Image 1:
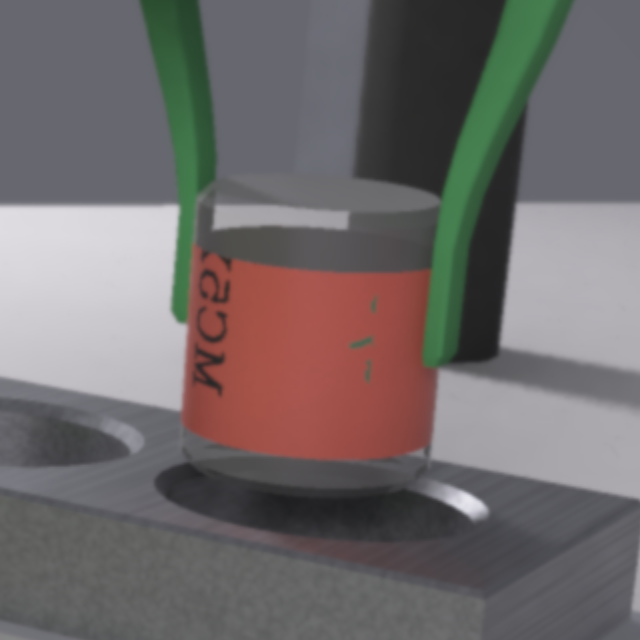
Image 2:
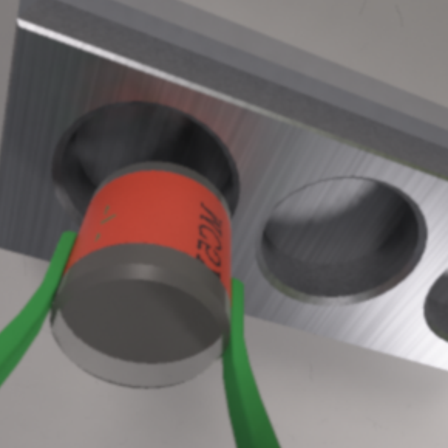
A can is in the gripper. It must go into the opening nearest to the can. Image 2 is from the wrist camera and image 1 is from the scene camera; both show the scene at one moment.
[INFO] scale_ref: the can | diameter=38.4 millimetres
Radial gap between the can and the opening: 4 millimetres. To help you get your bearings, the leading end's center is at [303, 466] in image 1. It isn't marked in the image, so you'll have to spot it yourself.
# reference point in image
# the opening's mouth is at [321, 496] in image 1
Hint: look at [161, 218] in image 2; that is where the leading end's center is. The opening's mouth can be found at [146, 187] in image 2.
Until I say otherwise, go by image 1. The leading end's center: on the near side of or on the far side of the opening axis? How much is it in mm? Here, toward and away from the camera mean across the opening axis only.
9.1 mm to the far side
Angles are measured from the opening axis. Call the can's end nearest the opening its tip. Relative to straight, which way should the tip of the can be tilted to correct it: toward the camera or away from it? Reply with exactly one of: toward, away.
toward
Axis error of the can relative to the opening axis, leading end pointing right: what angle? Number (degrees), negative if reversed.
1.1
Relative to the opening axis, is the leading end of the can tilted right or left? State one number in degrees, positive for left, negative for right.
-1.1
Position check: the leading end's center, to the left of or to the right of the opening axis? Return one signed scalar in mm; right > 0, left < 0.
-3.2
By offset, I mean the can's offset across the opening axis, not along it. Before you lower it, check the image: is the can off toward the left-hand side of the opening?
Yes
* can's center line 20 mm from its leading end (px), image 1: [313, 339]
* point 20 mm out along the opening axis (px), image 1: [334, 366]
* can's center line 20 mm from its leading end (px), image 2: [152, 266]
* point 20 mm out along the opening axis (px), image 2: [134, 235]
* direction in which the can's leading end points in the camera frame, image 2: [-0.01, -0.59, 0.81]
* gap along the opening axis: 2.2 mm
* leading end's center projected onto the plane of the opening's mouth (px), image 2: [162, 213]
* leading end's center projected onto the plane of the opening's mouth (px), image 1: [301, 480]
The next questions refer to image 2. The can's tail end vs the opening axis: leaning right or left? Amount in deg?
0.6 deg right
